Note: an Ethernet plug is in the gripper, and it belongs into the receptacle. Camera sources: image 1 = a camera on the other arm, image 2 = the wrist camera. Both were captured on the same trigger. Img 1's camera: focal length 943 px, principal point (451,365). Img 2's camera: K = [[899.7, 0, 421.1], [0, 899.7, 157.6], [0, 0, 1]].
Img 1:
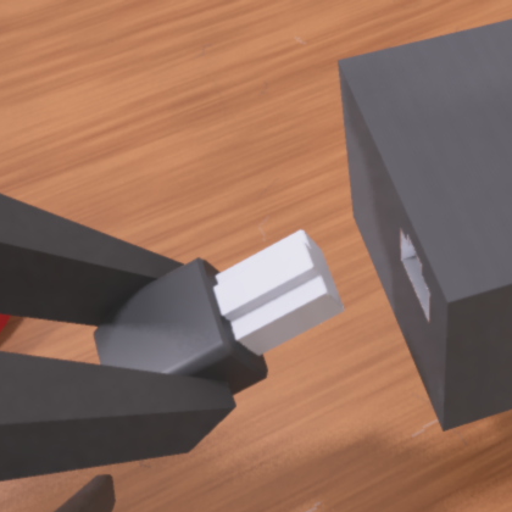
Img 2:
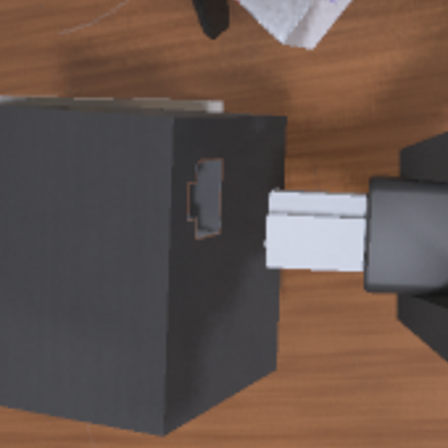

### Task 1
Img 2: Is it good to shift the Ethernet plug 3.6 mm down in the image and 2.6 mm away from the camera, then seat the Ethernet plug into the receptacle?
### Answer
Not yet. That move goes the wrong way. Swing the Ethernet plug's tail end 3° down in the image and 21° toward the camera, pivoting on its tip. Roll it 3° counterclockwise, as seen from its tail end. Shift the Ethernet plug 3.6 mm up in the image and 2.6 mm away from the camera. Then push it straight in.
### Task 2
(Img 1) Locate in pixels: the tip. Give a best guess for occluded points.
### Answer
(324,269)
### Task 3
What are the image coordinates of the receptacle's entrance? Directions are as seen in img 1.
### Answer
(414,275)
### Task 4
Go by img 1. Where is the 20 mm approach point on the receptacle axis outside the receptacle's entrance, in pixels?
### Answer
(285,312)
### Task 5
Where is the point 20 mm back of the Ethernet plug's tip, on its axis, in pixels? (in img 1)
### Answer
(207,331)
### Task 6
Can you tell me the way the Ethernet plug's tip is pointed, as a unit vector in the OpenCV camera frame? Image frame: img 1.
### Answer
[0.89, -0.45, -0.12]
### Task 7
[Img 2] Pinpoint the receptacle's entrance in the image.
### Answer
(208,198)
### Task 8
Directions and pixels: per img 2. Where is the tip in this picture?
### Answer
(270,227)
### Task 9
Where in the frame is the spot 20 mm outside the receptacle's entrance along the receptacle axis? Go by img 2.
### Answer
(320,208)
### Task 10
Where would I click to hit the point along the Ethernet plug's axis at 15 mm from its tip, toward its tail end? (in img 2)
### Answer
(366,231)
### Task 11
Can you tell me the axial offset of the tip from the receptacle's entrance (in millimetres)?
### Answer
12.9
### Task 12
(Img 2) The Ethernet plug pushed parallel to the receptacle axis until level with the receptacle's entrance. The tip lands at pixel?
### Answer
(197,219)
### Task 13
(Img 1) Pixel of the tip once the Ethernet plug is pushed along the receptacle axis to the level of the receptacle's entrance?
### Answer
(407,246)
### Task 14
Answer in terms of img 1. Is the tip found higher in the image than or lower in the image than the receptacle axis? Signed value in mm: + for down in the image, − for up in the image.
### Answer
-4.4
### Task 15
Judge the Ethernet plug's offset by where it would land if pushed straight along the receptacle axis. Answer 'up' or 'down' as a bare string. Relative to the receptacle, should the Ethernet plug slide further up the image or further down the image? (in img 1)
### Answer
down
